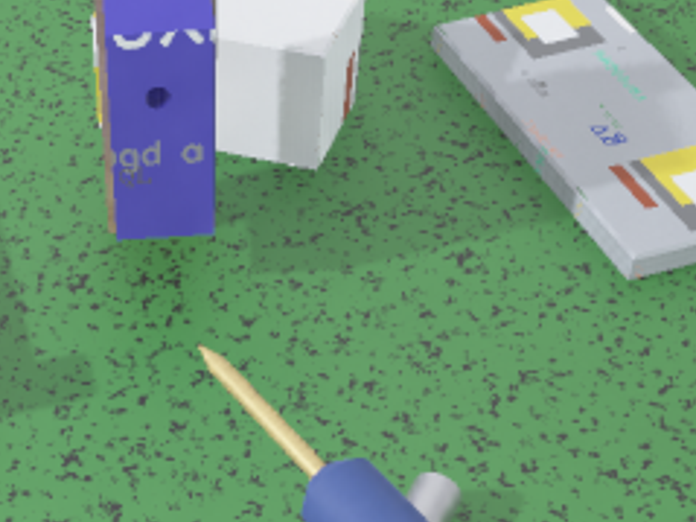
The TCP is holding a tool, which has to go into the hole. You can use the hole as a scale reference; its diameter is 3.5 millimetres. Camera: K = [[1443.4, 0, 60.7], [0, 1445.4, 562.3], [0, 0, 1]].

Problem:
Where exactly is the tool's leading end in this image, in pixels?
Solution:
[200, 346]

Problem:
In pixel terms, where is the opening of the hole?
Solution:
[157, 98]

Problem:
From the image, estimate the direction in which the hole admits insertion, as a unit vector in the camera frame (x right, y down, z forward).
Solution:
[0.00, -0.78, 0.63]

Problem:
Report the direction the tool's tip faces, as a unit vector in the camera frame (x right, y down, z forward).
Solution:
[-0.50, -0.67, 0.56]

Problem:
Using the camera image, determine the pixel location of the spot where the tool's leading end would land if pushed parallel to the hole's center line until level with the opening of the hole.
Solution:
[176, 75]

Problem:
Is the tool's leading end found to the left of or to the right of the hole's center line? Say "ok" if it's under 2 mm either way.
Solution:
Right

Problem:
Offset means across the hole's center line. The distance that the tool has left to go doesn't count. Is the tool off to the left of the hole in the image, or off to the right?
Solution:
It's off to the right.

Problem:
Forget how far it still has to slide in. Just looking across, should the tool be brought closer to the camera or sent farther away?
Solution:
farther away

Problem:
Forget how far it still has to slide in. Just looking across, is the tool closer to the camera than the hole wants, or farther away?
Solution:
closer

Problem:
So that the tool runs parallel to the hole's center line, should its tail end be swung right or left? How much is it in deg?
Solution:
Left, 30°
